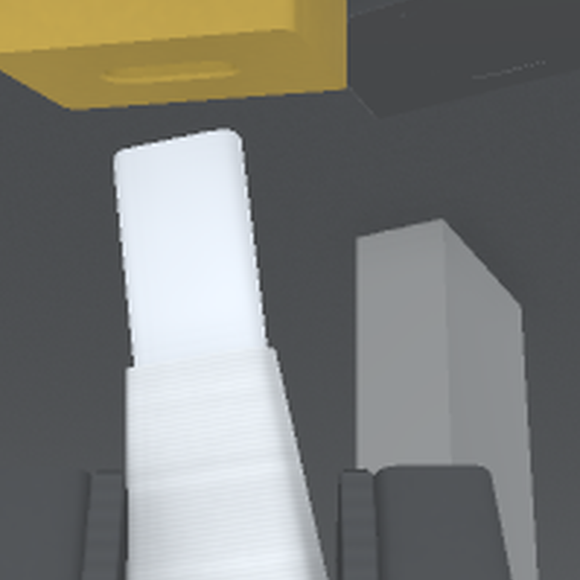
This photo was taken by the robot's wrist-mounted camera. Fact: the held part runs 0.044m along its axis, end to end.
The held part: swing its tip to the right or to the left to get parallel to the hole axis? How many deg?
right, 7 deg

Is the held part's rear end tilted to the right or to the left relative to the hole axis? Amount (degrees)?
right, 7 deg

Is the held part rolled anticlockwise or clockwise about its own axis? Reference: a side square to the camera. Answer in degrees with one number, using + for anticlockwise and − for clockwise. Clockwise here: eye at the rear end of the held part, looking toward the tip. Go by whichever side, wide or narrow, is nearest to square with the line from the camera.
+19

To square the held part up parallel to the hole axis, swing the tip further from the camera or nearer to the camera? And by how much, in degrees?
nearer, 2 deg

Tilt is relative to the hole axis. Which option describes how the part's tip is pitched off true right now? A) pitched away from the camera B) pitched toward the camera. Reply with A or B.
A

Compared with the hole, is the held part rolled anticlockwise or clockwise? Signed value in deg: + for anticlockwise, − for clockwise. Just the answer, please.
+1

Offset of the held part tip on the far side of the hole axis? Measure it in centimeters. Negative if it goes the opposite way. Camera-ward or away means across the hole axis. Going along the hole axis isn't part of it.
+0.14
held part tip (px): (176, 144)
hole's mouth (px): (170, 72)
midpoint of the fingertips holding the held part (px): (234, 513)
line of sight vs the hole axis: 75 deg
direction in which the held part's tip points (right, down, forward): [-0.13, -0.95, 0.28]
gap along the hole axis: 0.43 cm
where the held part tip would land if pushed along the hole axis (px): (177, 78)
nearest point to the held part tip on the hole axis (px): (169, 139)
